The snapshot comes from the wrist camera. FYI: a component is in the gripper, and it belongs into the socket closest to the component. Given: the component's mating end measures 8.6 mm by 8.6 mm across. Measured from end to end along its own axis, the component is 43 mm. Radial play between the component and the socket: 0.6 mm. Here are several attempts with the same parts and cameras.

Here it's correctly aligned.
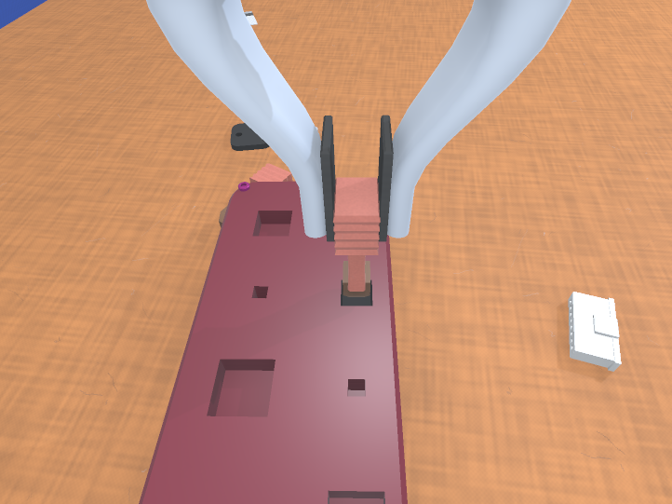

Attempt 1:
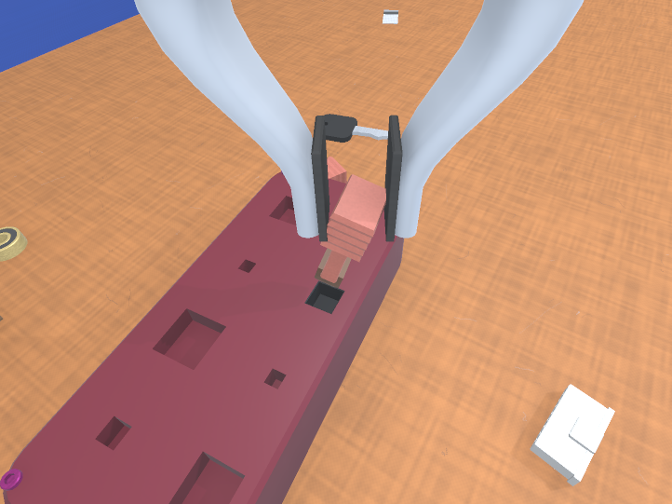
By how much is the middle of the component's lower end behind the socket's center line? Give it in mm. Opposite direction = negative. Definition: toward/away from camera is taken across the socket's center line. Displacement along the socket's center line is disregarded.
+3
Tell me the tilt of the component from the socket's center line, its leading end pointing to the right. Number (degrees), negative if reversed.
-14
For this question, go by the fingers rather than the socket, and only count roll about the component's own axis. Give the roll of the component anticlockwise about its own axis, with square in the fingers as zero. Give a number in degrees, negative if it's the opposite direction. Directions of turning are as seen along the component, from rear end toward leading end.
-19
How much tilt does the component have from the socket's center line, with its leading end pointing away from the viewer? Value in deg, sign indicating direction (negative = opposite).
+10
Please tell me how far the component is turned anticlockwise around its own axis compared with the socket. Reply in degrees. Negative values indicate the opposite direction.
+7
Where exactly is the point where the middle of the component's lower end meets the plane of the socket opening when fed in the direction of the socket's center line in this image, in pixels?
(329, 290)

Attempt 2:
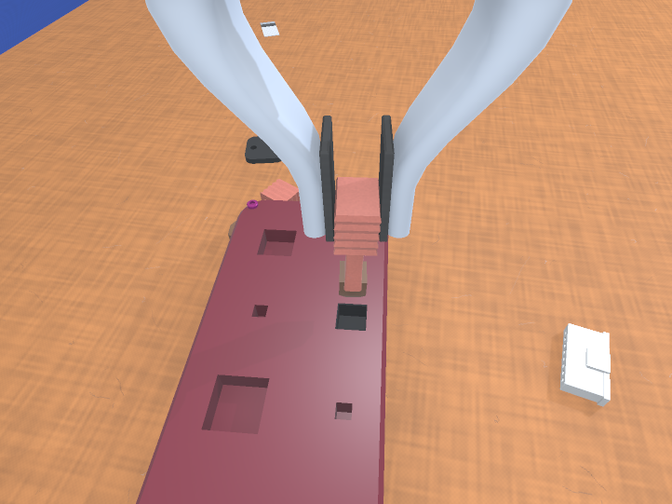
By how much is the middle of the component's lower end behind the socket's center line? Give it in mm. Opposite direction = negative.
+3
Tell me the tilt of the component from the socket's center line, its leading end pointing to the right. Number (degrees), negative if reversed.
-2
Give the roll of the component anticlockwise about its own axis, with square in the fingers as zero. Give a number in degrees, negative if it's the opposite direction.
0
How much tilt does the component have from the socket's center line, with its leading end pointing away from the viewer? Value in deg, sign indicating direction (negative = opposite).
0
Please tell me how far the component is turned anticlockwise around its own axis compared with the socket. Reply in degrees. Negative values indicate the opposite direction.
+4
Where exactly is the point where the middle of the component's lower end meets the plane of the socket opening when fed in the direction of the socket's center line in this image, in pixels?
(352, 309)

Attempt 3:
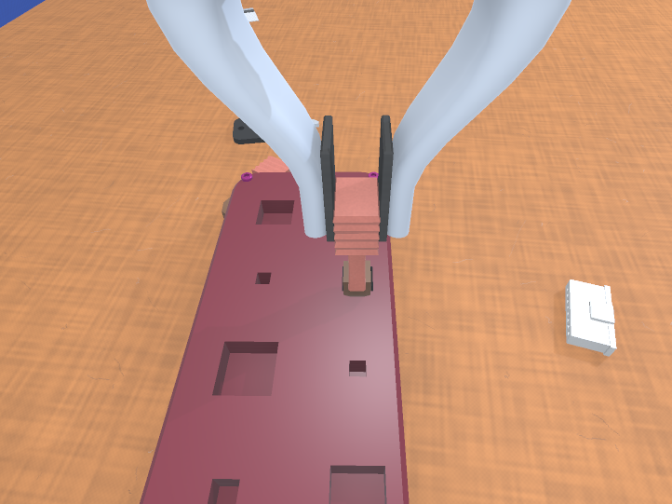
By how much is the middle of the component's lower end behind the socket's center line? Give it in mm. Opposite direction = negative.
-5
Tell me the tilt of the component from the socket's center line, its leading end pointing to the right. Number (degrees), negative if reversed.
0
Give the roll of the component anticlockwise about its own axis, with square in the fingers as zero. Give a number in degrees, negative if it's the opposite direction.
0
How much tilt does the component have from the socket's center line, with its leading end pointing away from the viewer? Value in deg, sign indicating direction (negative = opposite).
0
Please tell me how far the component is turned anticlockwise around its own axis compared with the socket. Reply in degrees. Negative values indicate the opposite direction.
0
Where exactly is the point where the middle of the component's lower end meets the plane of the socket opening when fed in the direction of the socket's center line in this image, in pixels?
(357, 291)

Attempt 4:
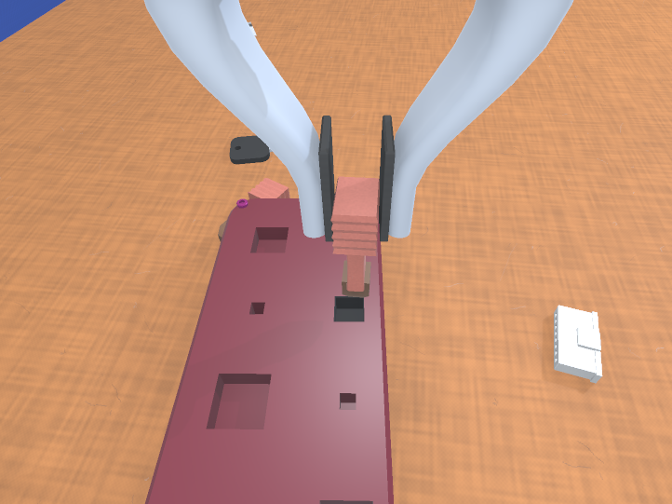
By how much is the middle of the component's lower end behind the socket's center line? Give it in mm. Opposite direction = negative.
0
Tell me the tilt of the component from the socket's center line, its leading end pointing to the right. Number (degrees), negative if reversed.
0
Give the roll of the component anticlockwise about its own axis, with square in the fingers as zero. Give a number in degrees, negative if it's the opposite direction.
-4
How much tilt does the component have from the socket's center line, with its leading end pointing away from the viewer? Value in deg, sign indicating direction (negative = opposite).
0
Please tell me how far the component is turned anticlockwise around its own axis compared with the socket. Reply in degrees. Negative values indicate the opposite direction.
-4
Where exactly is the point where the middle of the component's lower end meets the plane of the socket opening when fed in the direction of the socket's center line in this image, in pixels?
(356, 308)

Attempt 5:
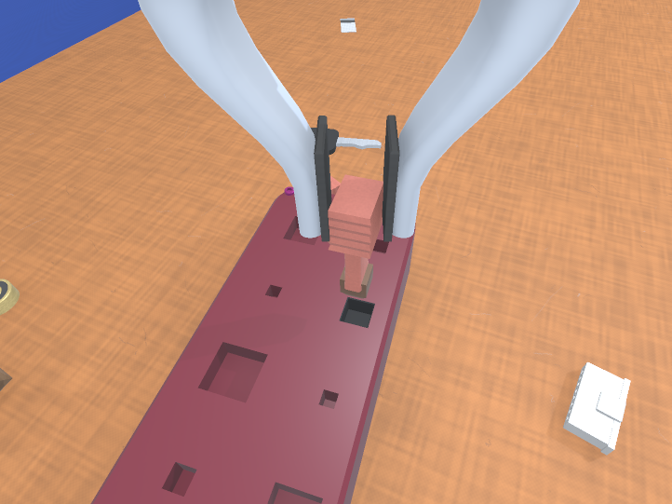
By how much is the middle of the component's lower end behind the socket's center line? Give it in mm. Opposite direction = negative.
0
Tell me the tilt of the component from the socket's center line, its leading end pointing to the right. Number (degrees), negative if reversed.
0
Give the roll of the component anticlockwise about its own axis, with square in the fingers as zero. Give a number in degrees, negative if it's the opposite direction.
-16
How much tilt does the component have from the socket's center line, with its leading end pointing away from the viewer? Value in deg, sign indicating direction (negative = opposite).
0
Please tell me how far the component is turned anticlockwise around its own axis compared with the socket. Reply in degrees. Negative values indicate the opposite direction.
0
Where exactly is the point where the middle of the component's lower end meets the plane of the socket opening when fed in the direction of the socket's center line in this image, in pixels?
(356, 313)

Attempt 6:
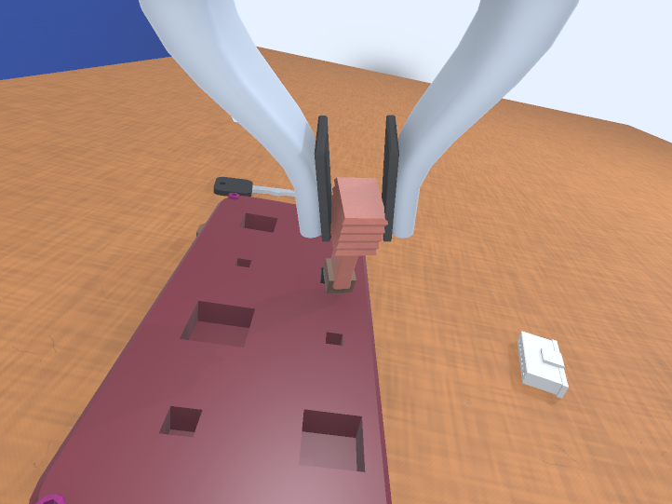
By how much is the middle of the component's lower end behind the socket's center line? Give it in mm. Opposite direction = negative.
-9
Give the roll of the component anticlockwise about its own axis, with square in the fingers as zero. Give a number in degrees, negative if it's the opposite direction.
+10
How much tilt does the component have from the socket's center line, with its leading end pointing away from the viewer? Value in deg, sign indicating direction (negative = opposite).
+22
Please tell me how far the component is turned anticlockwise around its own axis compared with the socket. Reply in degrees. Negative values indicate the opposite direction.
+12
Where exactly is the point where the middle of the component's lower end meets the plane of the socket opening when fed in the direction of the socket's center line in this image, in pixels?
(334, 291)

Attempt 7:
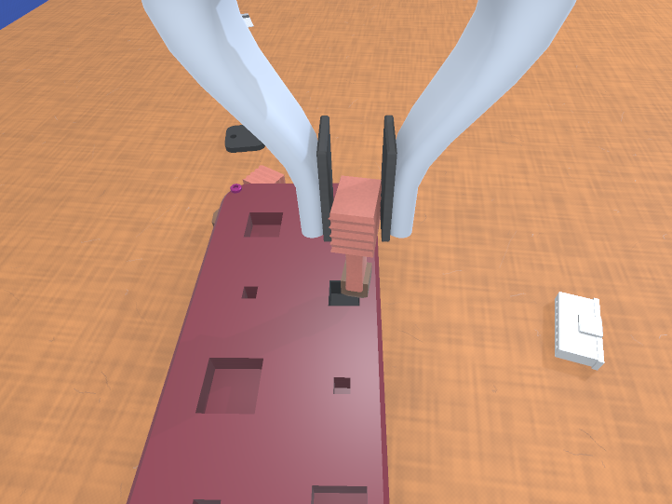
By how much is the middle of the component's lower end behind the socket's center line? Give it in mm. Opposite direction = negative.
-2
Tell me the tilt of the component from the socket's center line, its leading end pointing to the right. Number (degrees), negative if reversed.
0
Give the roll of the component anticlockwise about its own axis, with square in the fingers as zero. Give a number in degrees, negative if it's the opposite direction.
-9
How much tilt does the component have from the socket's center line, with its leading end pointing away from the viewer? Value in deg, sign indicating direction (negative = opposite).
0
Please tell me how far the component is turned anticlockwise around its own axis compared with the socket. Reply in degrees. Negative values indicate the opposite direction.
-9
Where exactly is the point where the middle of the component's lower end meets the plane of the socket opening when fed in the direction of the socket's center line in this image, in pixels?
(356, 296)
